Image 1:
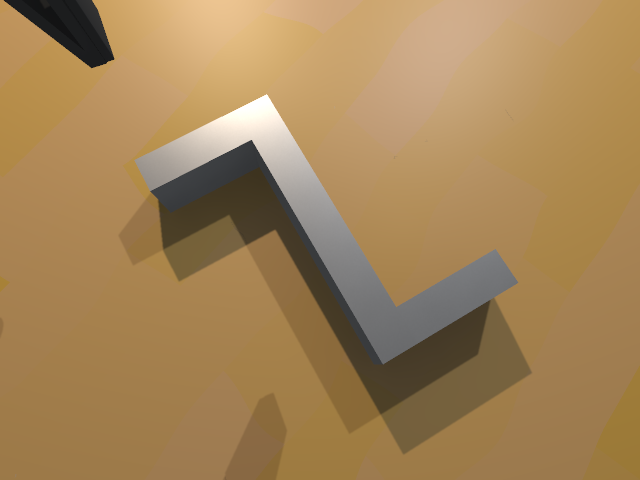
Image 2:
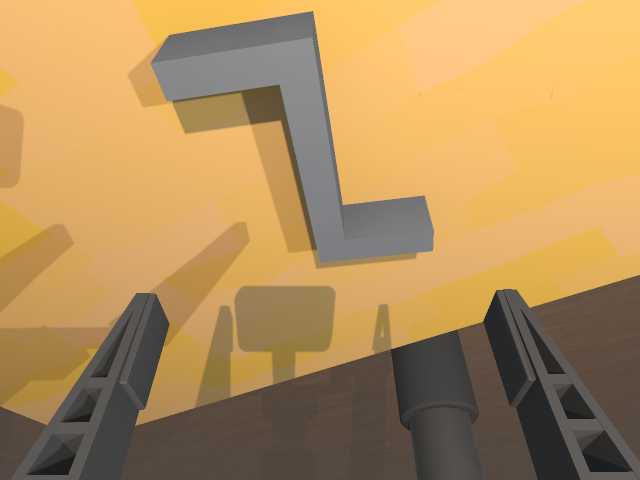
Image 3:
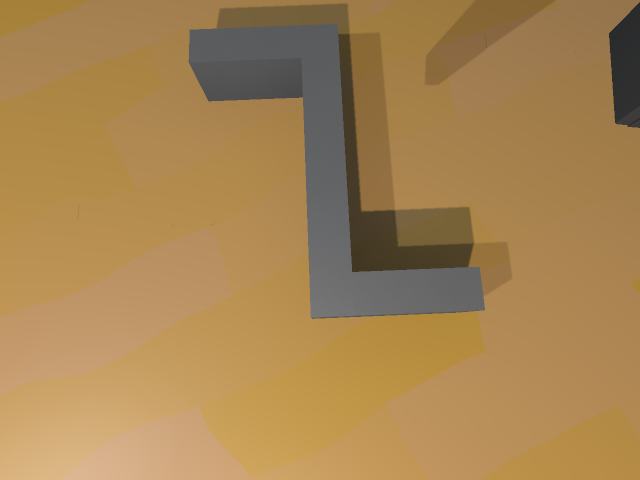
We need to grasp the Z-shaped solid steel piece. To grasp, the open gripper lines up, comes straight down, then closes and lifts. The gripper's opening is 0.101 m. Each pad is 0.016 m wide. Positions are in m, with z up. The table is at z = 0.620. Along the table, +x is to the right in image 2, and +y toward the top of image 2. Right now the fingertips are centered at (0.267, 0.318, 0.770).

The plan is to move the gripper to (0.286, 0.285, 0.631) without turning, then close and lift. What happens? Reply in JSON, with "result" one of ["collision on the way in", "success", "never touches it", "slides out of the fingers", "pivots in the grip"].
{"result": "success"}

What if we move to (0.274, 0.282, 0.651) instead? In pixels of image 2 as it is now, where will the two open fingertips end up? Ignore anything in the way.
(245, 174) and (425, 172)

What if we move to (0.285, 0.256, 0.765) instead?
(247, 388) and (488, 387)

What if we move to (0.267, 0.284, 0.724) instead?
(209, 270) and (438, 267)

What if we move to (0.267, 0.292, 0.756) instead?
(191, 320) and (459, 317)
